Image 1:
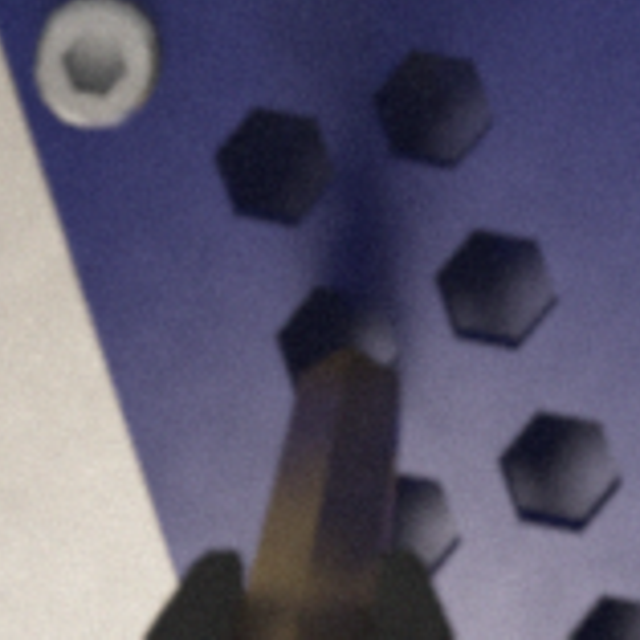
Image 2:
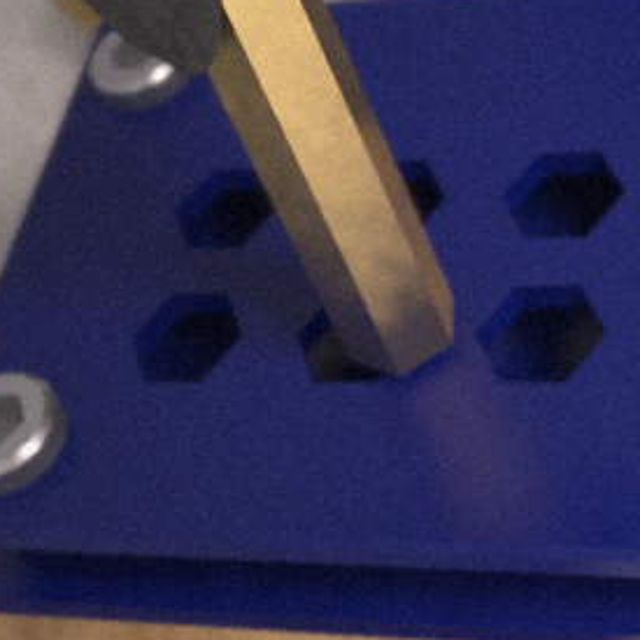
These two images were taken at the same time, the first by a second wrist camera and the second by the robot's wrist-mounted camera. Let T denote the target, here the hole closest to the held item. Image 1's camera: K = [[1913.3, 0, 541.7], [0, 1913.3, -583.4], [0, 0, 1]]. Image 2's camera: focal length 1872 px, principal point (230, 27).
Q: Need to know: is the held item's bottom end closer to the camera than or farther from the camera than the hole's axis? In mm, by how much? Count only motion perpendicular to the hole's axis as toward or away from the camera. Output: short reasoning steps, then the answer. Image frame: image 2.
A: Image 2: leading end at (404, 333), hole at (355, 335)
Image 1: leading end at (351, 402), hole at (336, 347)
Let g be the gap along the axis, d the offset away from image 2's camera, and s the offset to the right in image 2
s ≈ 2.3 mm
In image 2 it looks -1.1 mm out along the axis: 0.66 g + 0.75 d - 0.01 s = -1.1
In image 1 it looks 2.3 mm out along the axis: 0.39 g - 0.87 d + 0.31 s = 2.3
Solving: g = 0.3 mm, d = -1.7 mm
So: 1.7 mm closer
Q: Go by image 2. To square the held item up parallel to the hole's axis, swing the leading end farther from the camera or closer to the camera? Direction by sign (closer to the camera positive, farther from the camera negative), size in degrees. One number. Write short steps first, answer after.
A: If it were straight, the held item would be seen about 40° from end-on
It's seen about 44° from end-on
Its back end leans 44 - 40 = 4° farther from the camera, so its leading end points closer to the camera
So: -4
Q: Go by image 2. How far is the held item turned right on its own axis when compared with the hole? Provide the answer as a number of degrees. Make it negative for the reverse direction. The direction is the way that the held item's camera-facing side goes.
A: -20
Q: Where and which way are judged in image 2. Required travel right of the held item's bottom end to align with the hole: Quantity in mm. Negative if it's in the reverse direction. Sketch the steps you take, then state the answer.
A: Leading end at (404, 333), hole at (355, 335)
Gap along the axis ≈ 0.3 mm
Pushed straight in, it lands at (406, 336)
Its miss has a component of 44.2 px right
Scale that way ≈ 18.99 px/mm
Offset = 44.2 / 18.99 = 2.3 mm
So: -2.3
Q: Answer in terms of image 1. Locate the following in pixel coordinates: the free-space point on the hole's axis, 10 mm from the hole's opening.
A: (309, 432)
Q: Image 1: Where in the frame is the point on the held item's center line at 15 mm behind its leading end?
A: (326, 537)
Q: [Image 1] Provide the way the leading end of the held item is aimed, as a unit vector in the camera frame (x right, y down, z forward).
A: [-0.02, 0.10, 0.99]
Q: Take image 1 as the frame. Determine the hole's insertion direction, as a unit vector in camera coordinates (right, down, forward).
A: [0.02, 0.07, 1.00]
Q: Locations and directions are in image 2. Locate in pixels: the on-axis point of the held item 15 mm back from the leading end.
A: (311, 132)
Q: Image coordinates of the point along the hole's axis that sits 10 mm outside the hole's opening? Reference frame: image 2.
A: (293, 216)
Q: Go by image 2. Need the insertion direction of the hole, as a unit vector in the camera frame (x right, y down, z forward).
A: [0.35, 0.69, 0.63]
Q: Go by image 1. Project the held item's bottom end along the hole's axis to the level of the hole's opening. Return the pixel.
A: (352, 399)
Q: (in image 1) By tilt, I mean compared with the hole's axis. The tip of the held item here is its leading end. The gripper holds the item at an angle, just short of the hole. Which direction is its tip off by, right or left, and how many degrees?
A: Left, 2 degrees
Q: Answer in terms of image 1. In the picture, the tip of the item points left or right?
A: left
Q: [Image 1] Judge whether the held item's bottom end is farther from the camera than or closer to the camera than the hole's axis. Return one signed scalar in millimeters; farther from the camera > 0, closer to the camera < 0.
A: 2.4
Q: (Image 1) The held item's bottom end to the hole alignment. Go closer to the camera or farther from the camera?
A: closer
